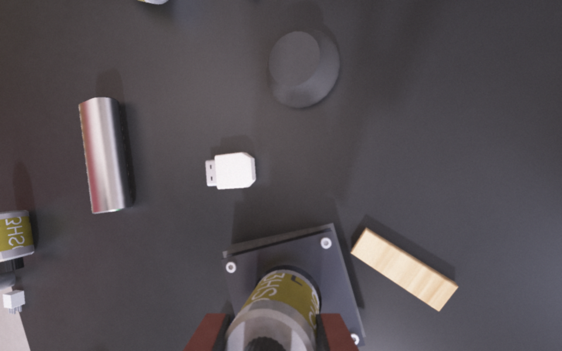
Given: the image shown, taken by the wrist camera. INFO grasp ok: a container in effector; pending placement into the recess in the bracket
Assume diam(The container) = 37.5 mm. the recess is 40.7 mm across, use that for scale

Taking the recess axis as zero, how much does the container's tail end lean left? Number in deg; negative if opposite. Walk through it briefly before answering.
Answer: Leading end at (286, 301)
30 mm back along its center line: (275, 332)
If it were straight, that would be at (281, 331)
The difference has a component of 5.2 px left
At about 2.2 px/mm, that's 5.2 / 2.2 = 2.4 mm
Its tail end leans asin(2.4 / 30) = 5° that way, so its leading end points right
Answer: +5

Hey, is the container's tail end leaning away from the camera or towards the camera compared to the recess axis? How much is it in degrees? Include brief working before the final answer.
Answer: If it were straight, the container would be seen about 25° from end-on
It's seen about 27° from end-on
Its tail end leans 27 - 25 = 2° away from the camera, so its leading end points towards the camera
Answer: Away, 2°
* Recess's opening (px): (286, 300)
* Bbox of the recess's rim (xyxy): [252, 265, 321, 336]
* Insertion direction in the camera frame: [0.10, 0.05, 0.99]
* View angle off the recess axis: 24°
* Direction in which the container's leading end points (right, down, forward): [0.18, 0.03, 0.98]
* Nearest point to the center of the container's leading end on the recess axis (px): (286, 301)
